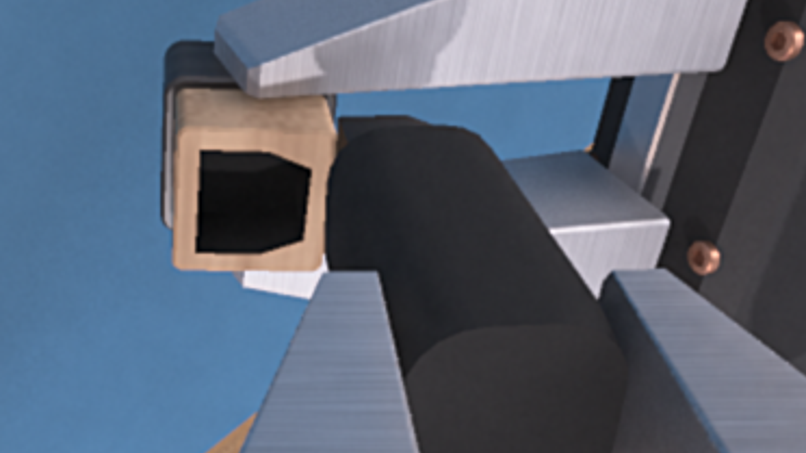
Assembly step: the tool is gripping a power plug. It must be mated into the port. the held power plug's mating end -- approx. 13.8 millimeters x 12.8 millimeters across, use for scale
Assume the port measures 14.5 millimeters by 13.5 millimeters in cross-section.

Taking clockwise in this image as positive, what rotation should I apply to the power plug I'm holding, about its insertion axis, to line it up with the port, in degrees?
+4°

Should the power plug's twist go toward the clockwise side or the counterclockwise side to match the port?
clockwise

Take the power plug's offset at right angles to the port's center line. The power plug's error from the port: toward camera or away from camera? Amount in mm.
Toward camera, 2.1 mm.

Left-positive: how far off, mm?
-16.6 mm

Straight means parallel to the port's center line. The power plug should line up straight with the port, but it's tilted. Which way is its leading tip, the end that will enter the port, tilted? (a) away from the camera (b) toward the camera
a

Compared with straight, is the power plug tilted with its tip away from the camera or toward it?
It's tilted with its tip away from the camera.
